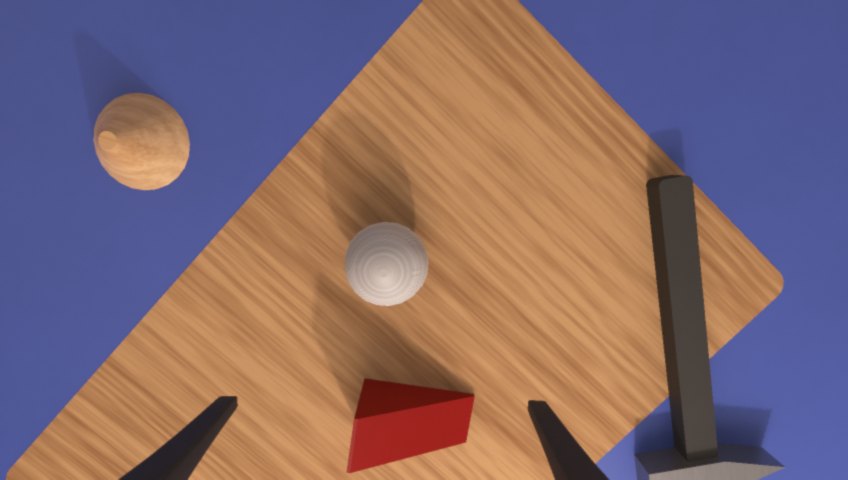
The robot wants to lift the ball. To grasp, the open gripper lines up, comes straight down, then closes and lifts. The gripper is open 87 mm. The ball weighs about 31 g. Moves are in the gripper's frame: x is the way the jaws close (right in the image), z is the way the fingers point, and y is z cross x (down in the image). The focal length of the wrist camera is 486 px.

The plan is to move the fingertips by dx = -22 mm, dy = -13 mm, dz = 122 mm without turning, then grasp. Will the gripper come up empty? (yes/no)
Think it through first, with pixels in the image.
Open fingertips: (280, 268) and (440, 270)
Their height above the table: 29 mm
Way in: clear.
The fingers overlap it by 18 mm from their tips.
Width at the pads: 44 mm
Once gripped, the pads press on it about 10° from head-on.
Weight: about 31 g
Center of mass: (386, 263), 2 mm horizontally from the middle of where it's gripped
The pads can hold that.
Answer: no

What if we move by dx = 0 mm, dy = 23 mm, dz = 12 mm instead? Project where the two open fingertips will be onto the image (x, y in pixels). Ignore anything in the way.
(254, 448) and (516, 451)

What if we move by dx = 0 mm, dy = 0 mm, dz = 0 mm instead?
(237, 401) and (527, 405)

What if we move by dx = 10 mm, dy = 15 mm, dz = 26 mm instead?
(295, 405) and (538, 408)

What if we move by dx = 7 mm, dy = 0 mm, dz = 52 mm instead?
(302, 338) and (516, 341)
